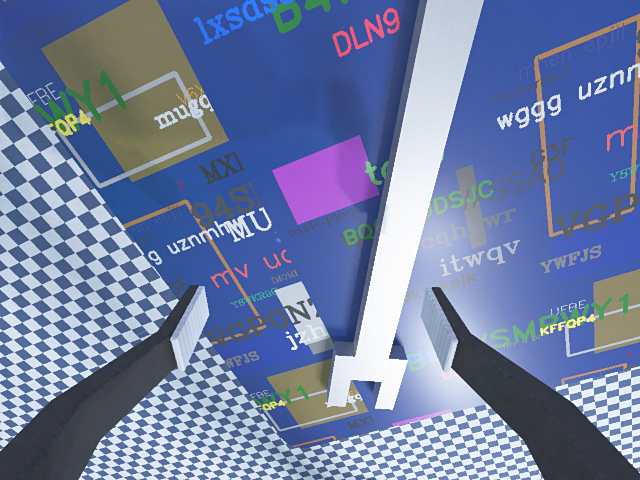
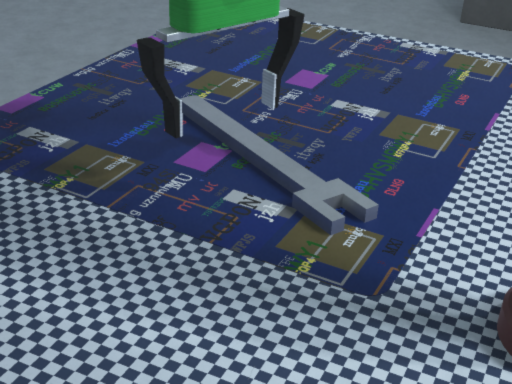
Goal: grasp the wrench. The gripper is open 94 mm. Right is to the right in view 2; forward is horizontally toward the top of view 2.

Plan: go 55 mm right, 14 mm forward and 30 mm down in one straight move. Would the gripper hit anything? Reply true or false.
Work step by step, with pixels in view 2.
Path of the gripper's tip: [223, 118] to [287, 145]
Height above the table: 53 mm to 23 mm
Nothing is in the way.
Answer: false
